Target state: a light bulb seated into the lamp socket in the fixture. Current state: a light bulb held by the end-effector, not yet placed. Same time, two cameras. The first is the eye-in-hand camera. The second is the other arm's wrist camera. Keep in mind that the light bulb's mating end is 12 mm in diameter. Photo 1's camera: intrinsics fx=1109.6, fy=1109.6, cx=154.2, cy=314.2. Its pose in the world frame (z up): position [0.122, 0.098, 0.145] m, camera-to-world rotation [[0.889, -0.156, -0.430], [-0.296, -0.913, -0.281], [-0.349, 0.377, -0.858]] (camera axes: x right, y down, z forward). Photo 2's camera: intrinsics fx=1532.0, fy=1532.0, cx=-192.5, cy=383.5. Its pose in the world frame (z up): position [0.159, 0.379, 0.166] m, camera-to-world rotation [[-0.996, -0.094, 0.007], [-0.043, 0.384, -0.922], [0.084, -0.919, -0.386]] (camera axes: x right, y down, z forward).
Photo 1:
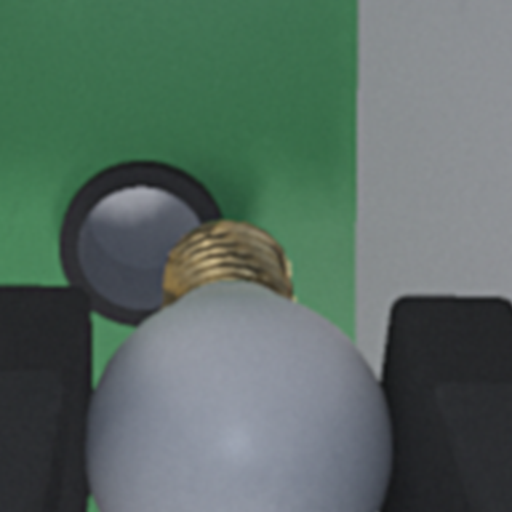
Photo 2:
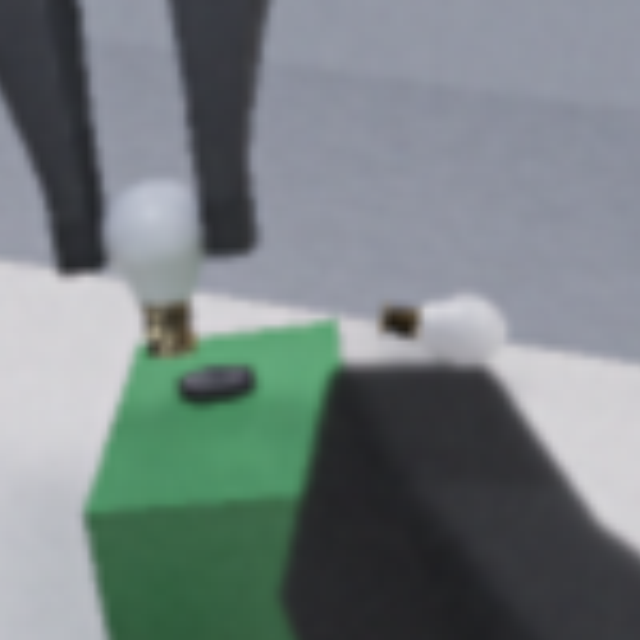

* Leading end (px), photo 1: [226, 273]
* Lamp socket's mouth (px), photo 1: [142, 250]
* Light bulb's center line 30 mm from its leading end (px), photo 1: [238, 479]
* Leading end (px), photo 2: [172, 354]
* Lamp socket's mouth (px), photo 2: [215, 377]
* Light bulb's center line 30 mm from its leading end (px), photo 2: [153, 215]
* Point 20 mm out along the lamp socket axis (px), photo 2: [201, 288]
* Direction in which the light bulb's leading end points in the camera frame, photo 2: [0.18, 0.97, 0.15]
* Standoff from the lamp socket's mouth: 6.2 mm
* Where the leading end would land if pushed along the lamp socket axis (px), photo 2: [177, 381]
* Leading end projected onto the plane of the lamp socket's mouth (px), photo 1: [224, 251]
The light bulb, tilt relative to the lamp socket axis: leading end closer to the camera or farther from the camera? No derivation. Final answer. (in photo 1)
Closer
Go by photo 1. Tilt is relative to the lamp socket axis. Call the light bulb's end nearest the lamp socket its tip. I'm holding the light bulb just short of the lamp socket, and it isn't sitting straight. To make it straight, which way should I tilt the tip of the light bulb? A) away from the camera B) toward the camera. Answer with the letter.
A
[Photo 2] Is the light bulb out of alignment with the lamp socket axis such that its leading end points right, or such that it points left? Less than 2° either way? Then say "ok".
ok
